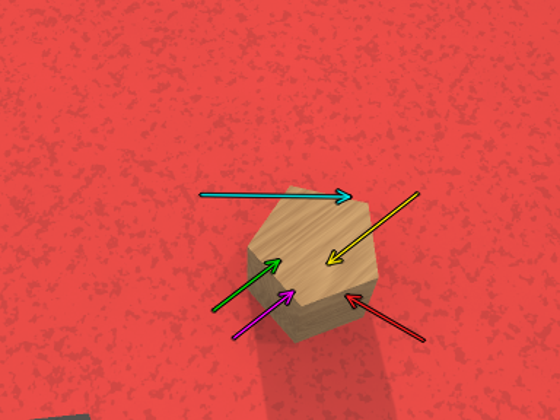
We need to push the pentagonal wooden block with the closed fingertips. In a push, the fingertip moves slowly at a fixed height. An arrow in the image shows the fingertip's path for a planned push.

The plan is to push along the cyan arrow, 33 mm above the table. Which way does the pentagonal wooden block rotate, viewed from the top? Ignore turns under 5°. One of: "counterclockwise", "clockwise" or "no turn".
clockwise

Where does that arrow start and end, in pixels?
From [201, 194] to [349, 196]
